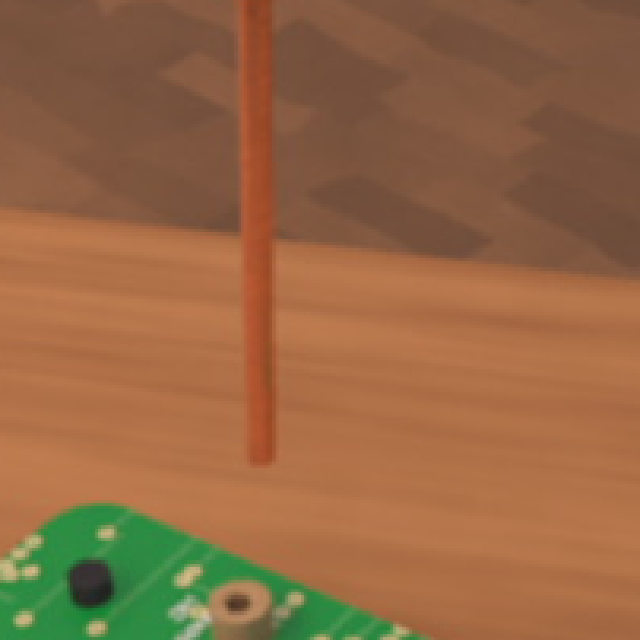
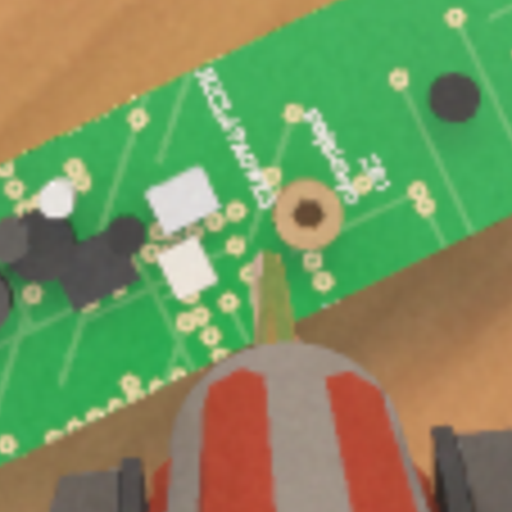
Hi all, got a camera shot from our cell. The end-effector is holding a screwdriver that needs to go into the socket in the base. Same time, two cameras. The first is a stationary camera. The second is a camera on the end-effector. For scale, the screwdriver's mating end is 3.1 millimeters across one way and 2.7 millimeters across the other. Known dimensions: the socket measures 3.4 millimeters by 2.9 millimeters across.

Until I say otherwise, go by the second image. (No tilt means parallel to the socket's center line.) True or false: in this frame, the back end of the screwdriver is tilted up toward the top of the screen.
False

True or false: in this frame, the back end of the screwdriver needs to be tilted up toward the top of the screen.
True

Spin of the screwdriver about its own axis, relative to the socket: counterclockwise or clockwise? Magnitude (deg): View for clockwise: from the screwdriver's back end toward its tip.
Can't tell exactly from this view: somewhere between 19° clockwise and 16° counterclockwise. A closer look or another angle would help.

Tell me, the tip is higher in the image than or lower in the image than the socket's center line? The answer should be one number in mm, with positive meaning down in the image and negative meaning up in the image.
3

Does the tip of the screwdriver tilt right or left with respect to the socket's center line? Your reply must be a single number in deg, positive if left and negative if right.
-1

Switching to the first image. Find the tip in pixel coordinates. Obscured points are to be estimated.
(260, 459)

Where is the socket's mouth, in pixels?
(239, 601)

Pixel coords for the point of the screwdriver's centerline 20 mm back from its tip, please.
(258, 296)

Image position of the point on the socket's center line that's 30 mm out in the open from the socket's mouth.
(207, 383)

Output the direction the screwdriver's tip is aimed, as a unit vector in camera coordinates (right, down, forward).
[0.00, 0.79, 0.61]

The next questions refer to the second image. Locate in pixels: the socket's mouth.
(308, 215)

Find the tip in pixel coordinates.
(267, 266)

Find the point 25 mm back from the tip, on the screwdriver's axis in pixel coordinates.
(274, 331)

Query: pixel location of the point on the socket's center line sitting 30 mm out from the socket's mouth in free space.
(331, 245)

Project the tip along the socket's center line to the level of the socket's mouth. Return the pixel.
(257, 242)

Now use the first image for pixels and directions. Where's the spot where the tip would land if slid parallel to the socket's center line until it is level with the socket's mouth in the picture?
(281, 619)

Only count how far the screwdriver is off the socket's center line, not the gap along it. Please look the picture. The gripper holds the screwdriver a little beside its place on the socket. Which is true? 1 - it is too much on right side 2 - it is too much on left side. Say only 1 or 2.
1

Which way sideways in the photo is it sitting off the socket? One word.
right
